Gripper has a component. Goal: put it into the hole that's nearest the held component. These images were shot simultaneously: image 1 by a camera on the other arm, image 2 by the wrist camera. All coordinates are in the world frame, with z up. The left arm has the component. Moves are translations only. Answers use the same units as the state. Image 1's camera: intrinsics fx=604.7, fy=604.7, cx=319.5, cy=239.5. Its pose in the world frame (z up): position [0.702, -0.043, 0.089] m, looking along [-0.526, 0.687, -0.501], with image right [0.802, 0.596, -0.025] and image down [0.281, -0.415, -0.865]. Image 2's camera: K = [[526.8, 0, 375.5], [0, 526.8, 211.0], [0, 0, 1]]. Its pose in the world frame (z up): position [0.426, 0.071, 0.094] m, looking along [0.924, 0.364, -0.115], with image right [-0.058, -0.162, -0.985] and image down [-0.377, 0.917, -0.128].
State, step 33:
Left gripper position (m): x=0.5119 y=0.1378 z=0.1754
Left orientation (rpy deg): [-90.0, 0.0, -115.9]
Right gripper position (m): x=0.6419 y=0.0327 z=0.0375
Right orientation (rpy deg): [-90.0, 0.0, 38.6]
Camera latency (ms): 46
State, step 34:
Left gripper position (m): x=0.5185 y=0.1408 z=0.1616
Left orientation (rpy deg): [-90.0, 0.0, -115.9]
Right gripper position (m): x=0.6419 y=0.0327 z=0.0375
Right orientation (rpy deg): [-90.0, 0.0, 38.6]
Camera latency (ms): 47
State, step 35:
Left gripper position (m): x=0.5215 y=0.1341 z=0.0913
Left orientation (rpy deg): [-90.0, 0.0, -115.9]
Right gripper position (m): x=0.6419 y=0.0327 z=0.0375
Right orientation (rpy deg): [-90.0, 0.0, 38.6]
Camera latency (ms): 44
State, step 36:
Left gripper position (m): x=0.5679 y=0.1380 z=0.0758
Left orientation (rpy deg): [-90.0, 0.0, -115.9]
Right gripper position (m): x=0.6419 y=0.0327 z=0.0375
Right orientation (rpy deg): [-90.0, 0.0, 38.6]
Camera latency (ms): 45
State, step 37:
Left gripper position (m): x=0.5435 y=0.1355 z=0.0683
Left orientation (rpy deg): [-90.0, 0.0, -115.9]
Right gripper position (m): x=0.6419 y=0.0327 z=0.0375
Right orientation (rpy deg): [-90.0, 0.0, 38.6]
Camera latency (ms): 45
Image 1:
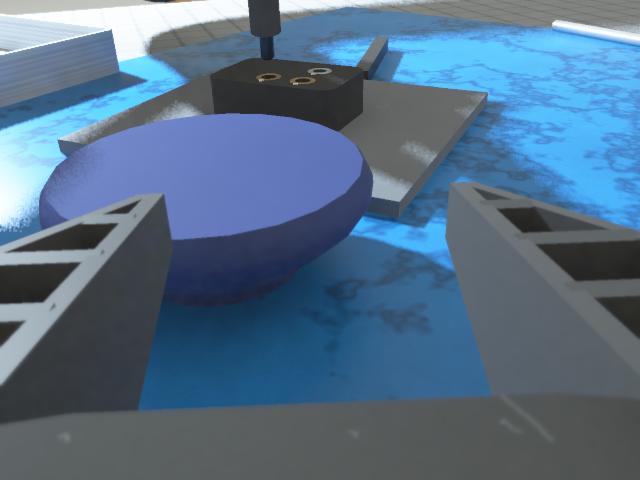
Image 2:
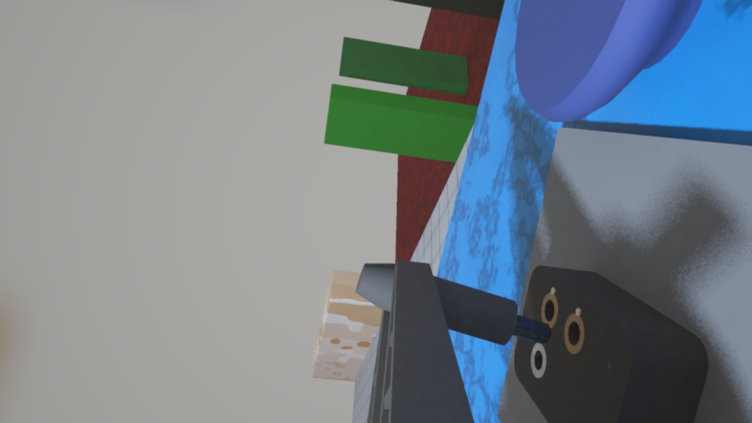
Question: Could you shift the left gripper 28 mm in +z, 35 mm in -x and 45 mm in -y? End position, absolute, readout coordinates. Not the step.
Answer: x=0.5085 y=0.0905 z=0.0963

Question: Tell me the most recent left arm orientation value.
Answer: [-90.0, 0.0, -115.9]
